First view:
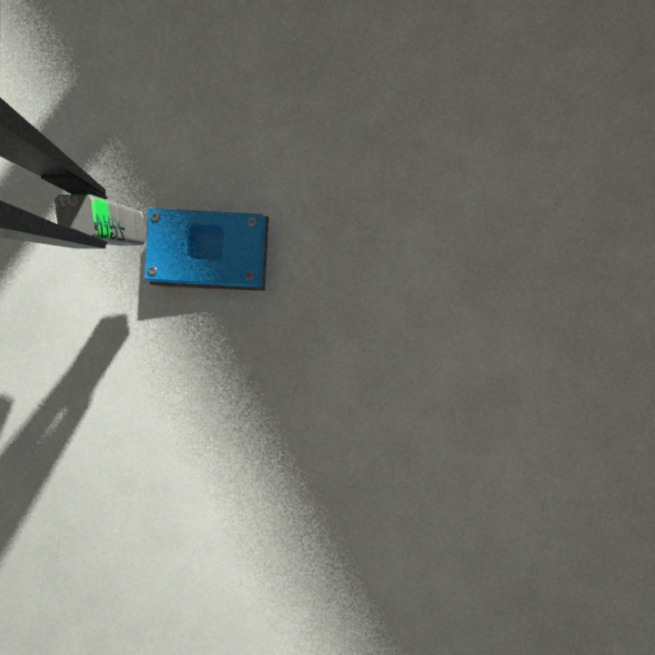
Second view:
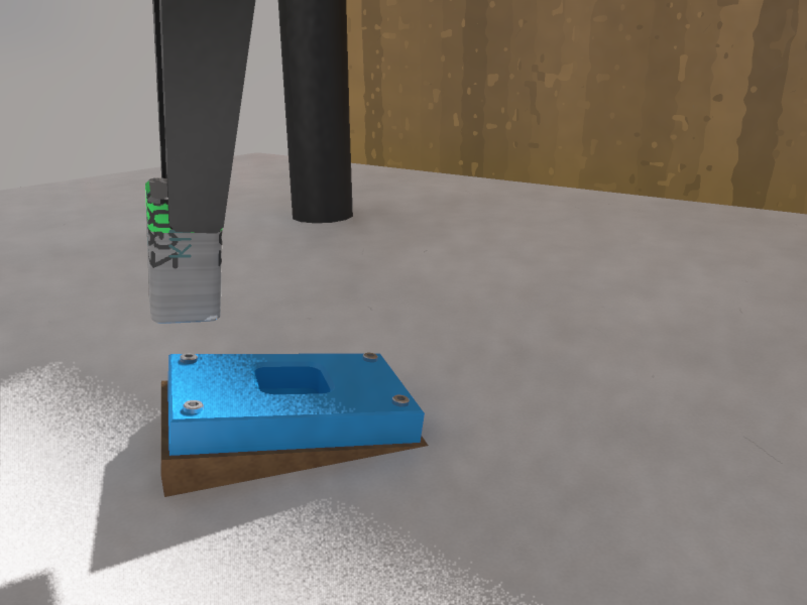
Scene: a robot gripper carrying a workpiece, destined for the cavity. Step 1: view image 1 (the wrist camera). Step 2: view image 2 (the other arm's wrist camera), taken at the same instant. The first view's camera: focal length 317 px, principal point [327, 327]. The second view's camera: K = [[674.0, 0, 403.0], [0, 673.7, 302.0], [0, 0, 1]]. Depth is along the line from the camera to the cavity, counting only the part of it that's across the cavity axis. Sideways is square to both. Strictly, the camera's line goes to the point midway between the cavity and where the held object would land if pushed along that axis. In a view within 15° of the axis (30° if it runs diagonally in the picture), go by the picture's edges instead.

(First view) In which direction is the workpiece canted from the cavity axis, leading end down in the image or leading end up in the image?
Up
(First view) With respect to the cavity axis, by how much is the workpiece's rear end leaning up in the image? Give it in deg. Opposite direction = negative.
-9
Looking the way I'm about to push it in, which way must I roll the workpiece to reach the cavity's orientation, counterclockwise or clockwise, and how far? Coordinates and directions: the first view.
Clockwise, 3°.
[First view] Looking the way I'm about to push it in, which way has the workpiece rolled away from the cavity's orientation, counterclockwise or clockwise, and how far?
Counterclockwise, 3°.
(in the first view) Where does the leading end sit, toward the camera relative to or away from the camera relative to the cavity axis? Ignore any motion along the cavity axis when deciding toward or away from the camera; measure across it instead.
Away
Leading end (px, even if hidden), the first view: [128, 228]
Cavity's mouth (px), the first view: [204, 241]
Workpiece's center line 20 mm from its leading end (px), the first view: [99, 221]
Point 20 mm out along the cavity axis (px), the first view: [189, 231]
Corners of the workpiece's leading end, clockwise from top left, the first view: [112, 212], [142, 212], [144, 243], [115, 244]
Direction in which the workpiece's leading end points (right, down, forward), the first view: [0.05, -0.15, 0.99]
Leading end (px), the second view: [184, 308]
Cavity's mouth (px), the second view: [292, 377]
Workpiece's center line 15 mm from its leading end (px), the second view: [184, 257]
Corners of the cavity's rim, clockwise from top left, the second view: [253, 363], [319, 362], [333, 391], [262, 393]
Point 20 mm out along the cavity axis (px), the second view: [298, 313]
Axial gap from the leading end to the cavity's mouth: 2.09 cm
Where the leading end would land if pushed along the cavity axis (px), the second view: [181, 379]
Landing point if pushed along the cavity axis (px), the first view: [151, 239]
